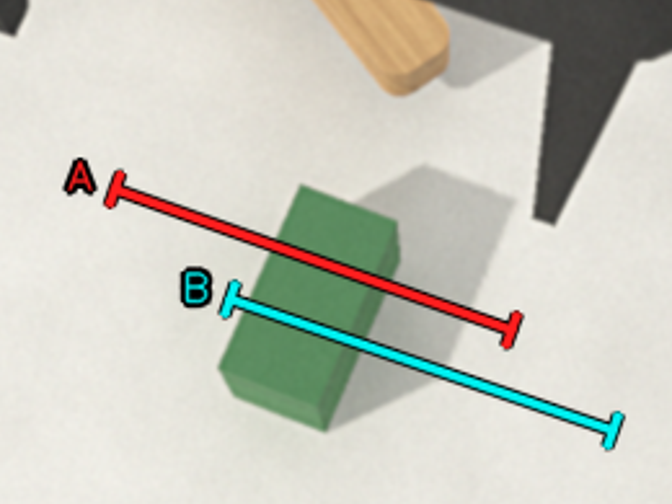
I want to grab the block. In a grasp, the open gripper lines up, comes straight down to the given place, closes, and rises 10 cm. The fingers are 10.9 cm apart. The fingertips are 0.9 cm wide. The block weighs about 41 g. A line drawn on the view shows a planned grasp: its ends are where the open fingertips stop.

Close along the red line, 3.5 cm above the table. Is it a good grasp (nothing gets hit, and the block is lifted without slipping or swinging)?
No.
